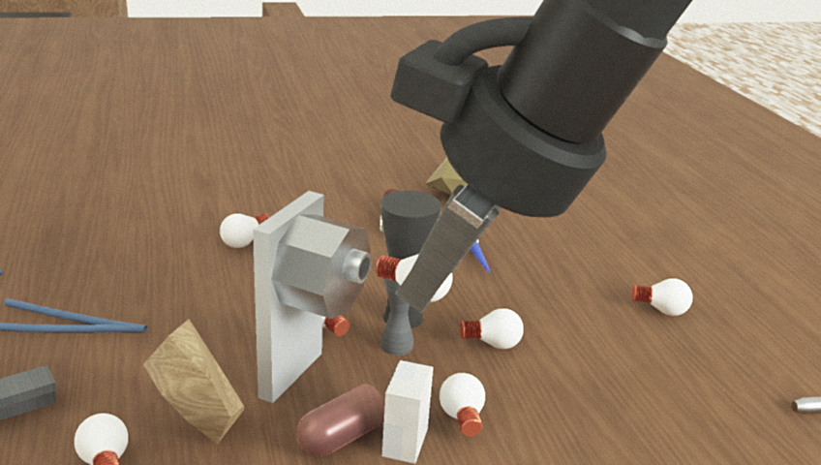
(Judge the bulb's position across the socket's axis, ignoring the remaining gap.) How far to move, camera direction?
3 mm away from the camera.

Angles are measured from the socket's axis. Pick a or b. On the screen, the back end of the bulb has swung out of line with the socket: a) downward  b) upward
b

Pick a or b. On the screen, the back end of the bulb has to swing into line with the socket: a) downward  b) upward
a

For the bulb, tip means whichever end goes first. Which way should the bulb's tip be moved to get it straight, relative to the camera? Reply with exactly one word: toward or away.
toward

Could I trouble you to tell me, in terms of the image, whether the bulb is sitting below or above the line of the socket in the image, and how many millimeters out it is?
Above, 4 mm
